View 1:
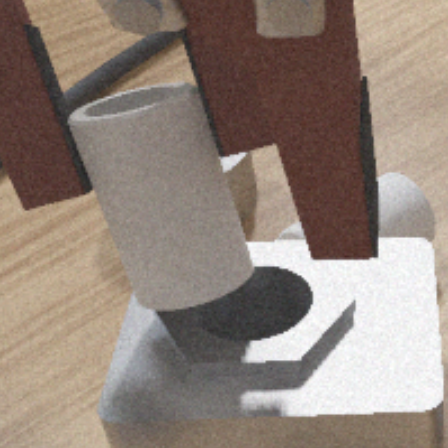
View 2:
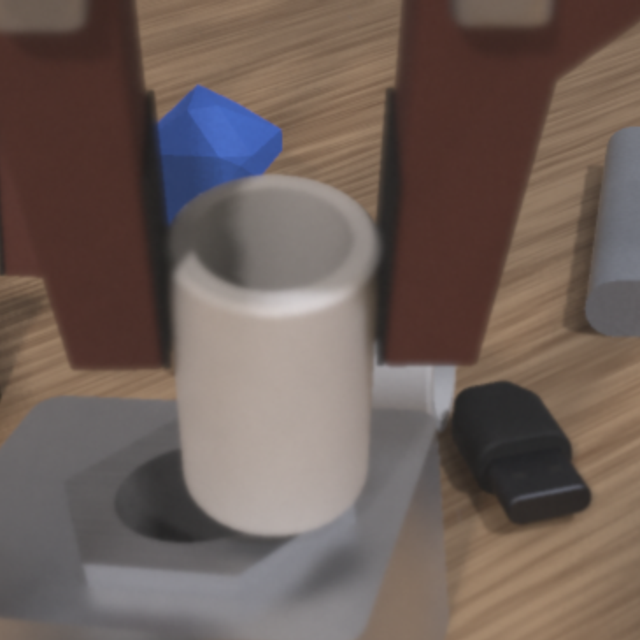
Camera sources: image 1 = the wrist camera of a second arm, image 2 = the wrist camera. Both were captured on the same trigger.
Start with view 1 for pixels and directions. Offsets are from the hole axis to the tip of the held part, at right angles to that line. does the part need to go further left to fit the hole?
no

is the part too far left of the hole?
yes

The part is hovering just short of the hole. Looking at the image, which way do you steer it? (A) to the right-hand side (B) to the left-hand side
A

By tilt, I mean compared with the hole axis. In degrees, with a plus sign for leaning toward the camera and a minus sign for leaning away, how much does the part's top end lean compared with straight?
-16°

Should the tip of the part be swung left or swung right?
It should be swung left.
